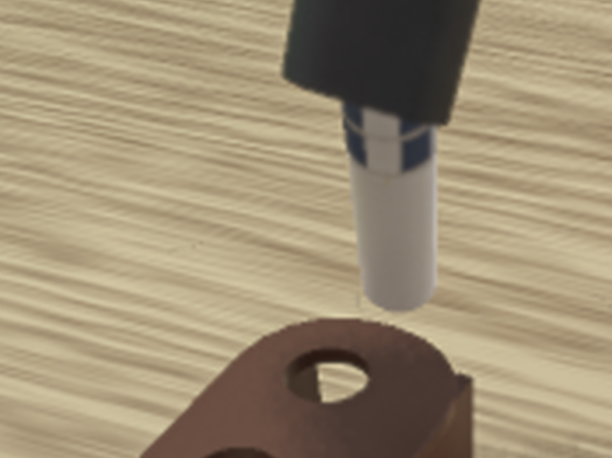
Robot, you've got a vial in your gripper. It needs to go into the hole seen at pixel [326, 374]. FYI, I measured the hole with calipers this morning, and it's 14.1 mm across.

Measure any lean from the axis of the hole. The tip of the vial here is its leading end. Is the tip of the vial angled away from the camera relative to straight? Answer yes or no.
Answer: yes
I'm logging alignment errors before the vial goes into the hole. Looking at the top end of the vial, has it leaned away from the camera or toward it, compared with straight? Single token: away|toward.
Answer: toward
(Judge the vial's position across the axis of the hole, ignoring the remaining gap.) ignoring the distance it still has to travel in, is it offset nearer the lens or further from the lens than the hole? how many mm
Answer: nearer the lens, 2.7 mm
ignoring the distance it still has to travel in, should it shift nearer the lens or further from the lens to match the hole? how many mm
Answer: further from the lens, 2.7 mm
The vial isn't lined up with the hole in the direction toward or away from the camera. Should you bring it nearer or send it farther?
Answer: Farther
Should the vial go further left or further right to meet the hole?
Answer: left
